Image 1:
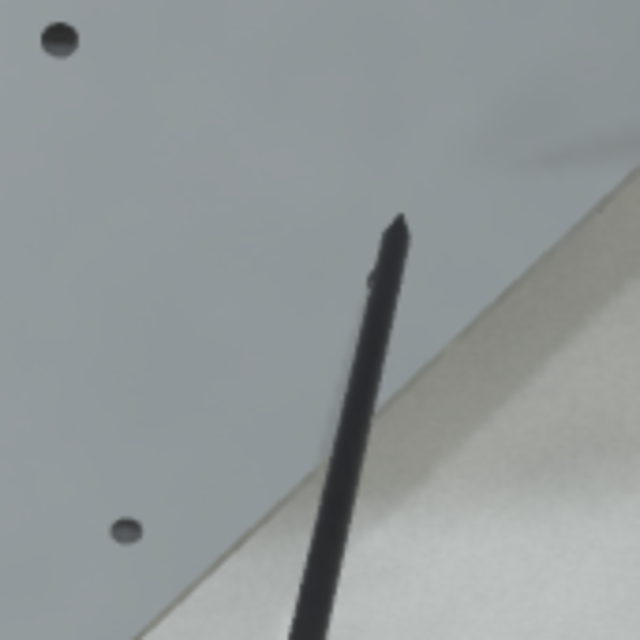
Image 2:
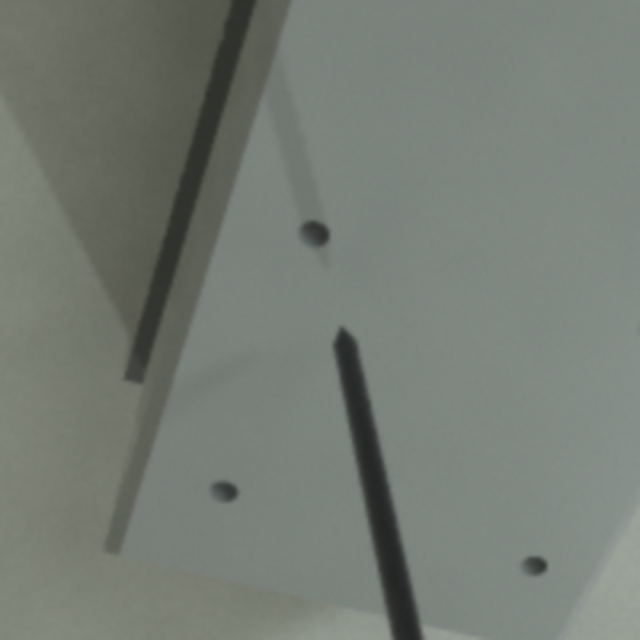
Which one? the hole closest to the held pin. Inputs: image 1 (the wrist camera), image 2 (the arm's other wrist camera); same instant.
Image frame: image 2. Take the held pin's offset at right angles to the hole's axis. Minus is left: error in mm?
3 mm

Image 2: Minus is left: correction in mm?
-3 mm

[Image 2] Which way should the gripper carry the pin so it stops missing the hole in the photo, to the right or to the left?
It should carry it to the left.

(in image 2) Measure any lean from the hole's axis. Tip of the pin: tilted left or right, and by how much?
Left by 9°

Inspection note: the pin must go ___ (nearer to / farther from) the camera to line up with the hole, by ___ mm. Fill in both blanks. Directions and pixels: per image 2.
Nearer to, 6 mm

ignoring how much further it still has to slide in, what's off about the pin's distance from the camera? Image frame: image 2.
it's too far

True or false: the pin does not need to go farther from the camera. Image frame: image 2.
True

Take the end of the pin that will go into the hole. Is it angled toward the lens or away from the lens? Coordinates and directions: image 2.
Away from the lens

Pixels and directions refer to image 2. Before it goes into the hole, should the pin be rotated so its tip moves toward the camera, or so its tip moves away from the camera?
It should be rotated so its tip moves toward the camera.
